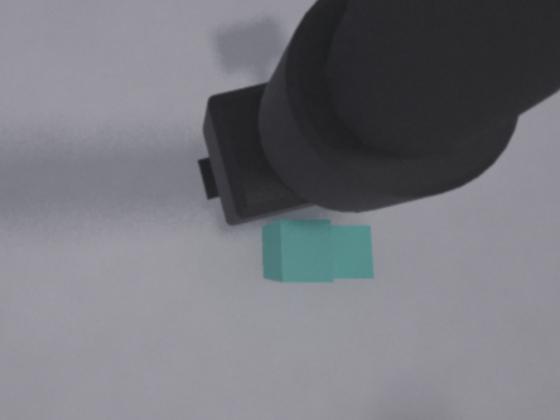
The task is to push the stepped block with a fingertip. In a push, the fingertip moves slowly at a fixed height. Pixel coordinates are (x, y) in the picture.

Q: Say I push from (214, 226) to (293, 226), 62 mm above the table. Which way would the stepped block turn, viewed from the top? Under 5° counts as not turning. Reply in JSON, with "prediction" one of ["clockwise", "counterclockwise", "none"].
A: {"prediction": "clockwise"}
